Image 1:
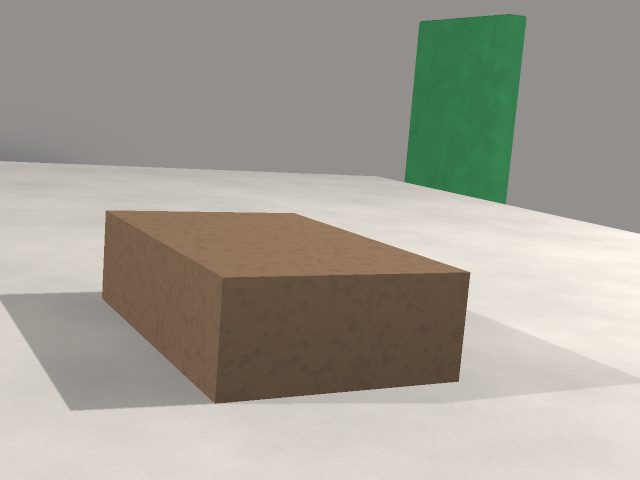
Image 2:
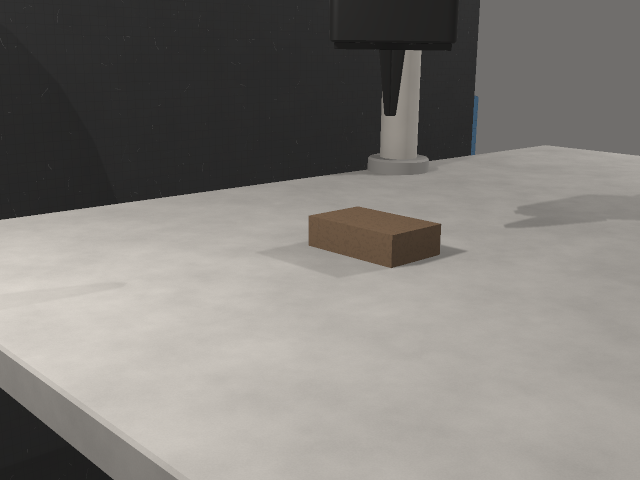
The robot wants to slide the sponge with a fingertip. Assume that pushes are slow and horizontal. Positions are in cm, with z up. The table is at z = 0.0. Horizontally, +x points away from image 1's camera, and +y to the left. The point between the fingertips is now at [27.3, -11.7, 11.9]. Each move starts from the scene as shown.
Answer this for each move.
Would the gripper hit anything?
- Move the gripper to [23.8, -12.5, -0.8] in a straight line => Yes.
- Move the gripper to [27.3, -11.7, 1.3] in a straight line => Yes.
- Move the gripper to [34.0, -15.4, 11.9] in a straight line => No.
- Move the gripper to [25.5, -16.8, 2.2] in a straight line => Yes.
